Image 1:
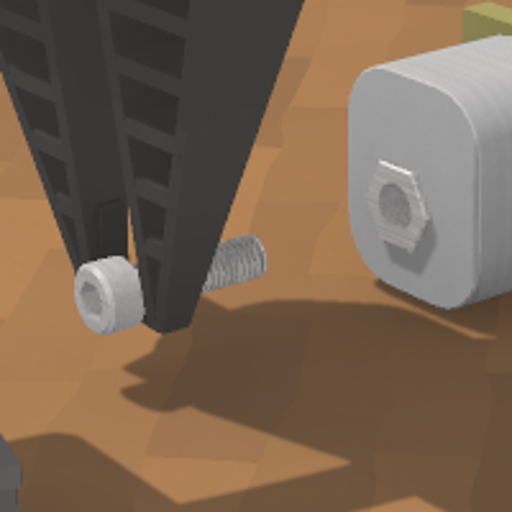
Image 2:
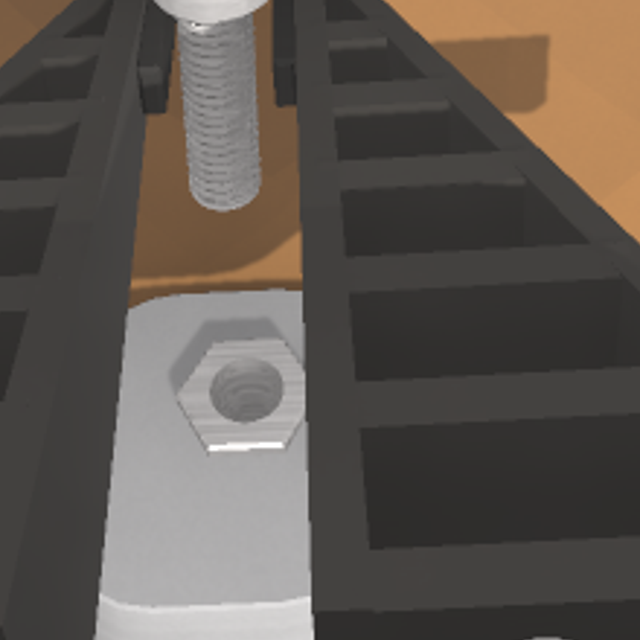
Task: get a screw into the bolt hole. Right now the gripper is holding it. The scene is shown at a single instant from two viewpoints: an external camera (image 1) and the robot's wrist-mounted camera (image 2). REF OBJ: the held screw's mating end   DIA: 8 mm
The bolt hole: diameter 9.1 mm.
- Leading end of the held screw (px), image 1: [254, 255]
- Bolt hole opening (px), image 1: [394, 207]
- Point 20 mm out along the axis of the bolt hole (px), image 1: [307, 232]
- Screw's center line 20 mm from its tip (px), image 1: [158, 282]
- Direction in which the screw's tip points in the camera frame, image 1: [0.78, -0.28, 0.56]
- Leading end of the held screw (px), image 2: [225, 186]
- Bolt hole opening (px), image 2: [246, 389]
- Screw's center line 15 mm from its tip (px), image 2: [218, 78]
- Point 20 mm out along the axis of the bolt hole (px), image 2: [234, 271]
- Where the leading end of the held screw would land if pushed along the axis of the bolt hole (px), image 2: [246, 380]
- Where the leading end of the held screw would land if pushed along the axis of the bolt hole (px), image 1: [395, 214]

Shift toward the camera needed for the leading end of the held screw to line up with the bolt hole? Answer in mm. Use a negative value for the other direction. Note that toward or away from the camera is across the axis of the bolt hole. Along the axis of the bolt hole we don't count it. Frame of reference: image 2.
1.3

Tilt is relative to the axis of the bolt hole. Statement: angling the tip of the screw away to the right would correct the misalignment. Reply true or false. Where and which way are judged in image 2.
true
